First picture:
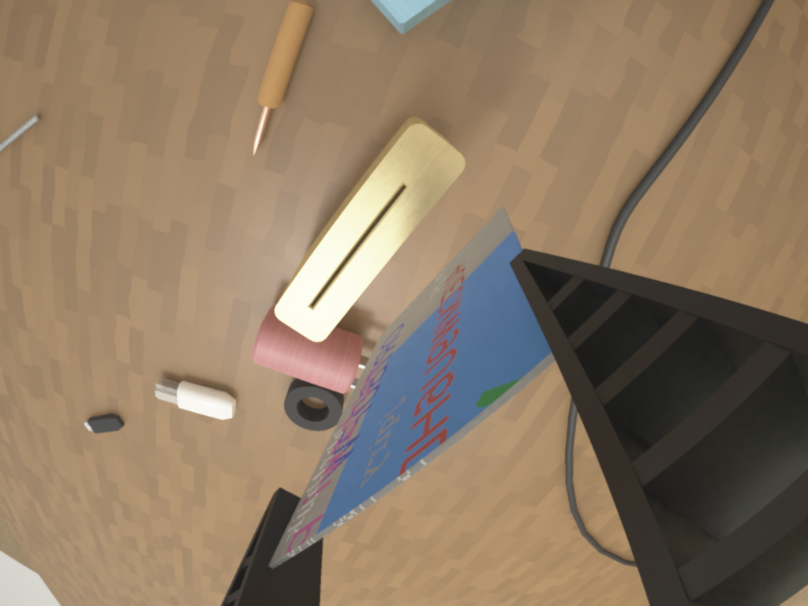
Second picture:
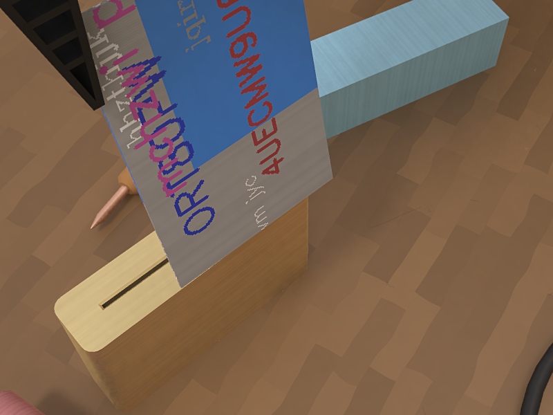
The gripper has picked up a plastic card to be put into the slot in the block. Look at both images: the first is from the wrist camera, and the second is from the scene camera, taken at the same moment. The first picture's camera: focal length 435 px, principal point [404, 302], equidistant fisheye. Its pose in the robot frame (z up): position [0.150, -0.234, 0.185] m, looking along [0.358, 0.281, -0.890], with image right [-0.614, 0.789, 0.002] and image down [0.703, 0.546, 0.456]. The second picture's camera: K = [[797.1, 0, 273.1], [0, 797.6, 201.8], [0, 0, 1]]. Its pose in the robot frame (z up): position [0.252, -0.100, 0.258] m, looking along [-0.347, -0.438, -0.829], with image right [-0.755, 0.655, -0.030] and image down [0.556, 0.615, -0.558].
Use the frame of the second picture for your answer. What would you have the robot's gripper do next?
Swing the plastic card's tail end 6.4 degrees right and 8.9 degrees closer to the camera, pivoting on its tip. Shift the plastic card 25 mm left and 10 mm farther from the camera. Then push it straight in.
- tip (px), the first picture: [439, 275]
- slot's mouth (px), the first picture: [354, 250]
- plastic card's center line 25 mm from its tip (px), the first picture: [430, 306]
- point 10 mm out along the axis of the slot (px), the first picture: [351, 261]
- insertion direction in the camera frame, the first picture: [0.00, -0.46, 0.89]
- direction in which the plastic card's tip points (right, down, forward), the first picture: [0.16, -0.36, 0.92]
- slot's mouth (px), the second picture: [176, 251]
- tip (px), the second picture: [259, 230]
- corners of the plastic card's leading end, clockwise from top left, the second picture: [184, 283], [327, 179], [329, 181], [185, 285]
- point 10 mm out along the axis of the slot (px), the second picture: [172, 234]
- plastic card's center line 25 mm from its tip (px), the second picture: [241, 168]
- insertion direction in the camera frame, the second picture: [0.03, 0.56, 0.83]
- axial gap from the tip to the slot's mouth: 20 mm
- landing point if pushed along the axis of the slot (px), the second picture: [262, 266]
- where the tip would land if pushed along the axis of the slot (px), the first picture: [434, 250]
